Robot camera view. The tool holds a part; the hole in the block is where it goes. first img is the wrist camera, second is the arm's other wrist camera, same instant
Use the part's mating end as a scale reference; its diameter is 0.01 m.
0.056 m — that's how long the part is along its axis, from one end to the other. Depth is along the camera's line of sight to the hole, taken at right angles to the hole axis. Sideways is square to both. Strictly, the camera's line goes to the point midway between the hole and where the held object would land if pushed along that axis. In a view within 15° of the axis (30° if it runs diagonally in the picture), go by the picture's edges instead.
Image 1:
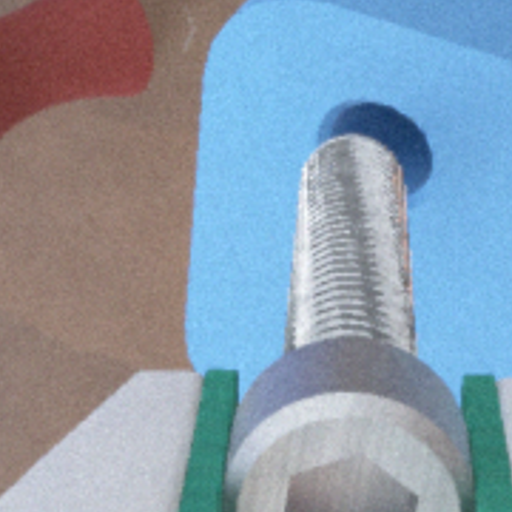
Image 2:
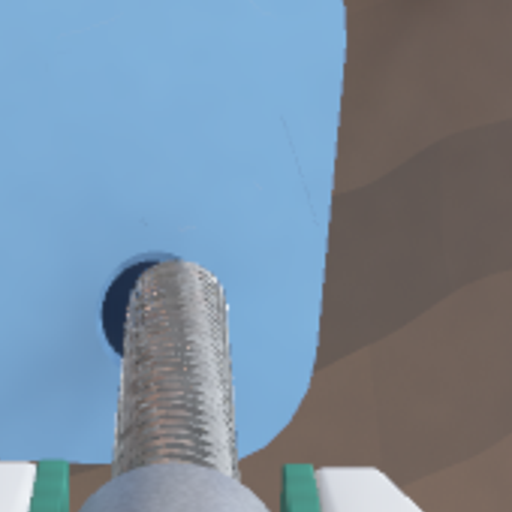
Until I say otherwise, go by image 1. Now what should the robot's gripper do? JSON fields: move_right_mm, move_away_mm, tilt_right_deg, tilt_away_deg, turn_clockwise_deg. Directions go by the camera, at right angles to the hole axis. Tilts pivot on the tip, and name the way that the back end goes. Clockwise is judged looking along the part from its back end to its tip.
{"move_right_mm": 0.5, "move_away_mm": -1.8, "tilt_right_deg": -12, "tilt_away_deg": 24, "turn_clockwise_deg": 0}
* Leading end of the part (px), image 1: (352, 181)
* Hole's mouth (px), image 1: (377, 156)
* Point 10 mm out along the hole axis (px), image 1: (336, 214)
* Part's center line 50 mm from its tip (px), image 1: (349, 467)
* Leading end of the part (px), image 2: (177, 304)
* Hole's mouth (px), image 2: (153, 314)
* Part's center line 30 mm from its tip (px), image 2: (175, 445)
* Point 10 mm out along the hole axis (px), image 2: (191, 327)
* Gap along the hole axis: 3.1 mm
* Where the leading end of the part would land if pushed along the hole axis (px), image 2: (165, 300)
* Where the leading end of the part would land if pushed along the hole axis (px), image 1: (364, 164)

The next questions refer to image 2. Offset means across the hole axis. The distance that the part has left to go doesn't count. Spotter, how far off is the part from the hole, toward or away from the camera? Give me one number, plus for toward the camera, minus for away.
-0.8 mm

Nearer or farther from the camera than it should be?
farther
